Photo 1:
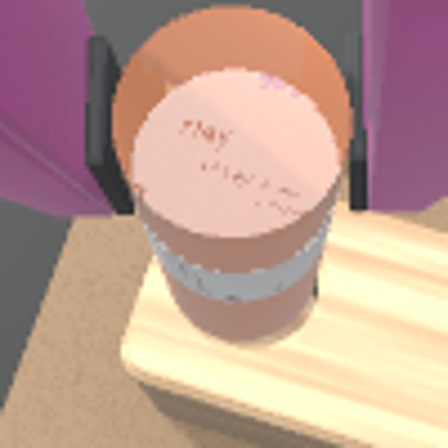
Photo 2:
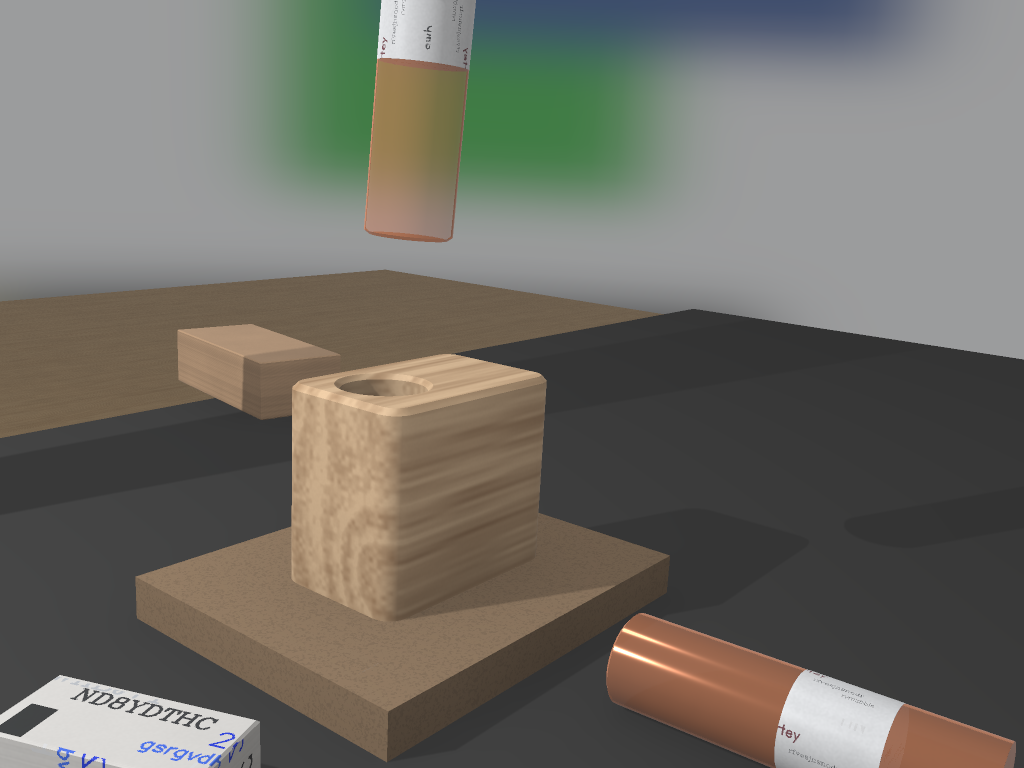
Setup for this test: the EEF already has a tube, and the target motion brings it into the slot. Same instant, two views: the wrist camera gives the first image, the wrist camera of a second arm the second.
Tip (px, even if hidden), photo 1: (241, 266)
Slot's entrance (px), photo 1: (252, 280)
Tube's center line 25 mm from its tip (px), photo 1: (240, 239)
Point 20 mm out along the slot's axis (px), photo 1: (249, 258)
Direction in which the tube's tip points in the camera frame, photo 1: [-0.07, 0.19, 0.98]
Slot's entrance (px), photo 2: (384, 384)
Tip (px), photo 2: (408, 236)
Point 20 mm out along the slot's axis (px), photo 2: (385, 318)
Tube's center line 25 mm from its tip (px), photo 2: (416, 147)
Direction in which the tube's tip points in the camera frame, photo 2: [-0.11, 0.97, 0.22]
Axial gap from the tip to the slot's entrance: 44.3 mm
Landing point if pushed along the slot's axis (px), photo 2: (403, 387)
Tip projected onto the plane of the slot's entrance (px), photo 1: (250, 314)
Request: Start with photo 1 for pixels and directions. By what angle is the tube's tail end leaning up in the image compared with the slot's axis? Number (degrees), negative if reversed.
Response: -2.8
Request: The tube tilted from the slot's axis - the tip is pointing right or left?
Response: Left
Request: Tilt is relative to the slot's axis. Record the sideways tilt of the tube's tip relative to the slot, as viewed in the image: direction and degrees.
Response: Left, 1.7°
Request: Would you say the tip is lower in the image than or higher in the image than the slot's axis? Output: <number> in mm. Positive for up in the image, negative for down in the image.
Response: -6.7
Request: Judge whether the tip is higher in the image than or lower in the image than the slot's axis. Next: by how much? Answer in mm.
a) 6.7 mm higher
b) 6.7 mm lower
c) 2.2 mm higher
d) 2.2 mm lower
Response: b
